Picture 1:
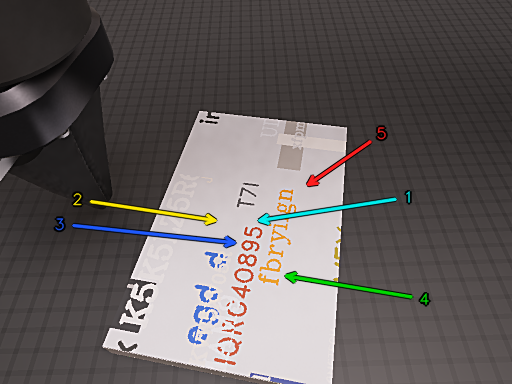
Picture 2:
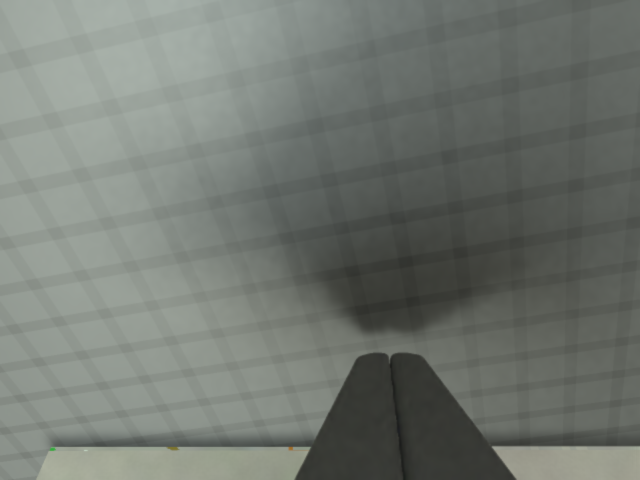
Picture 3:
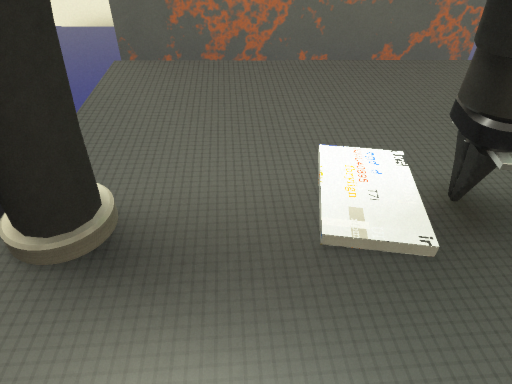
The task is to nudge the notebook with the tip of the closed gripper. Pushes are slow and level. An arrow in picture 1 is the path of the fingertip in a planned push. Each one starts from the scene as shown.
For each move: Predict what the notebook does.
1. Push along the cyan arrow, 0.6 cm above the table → It slides along with almost no turn.
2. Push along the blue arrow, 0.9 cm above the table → It slides, and turns counterclockwise by about 10° (seen from above).
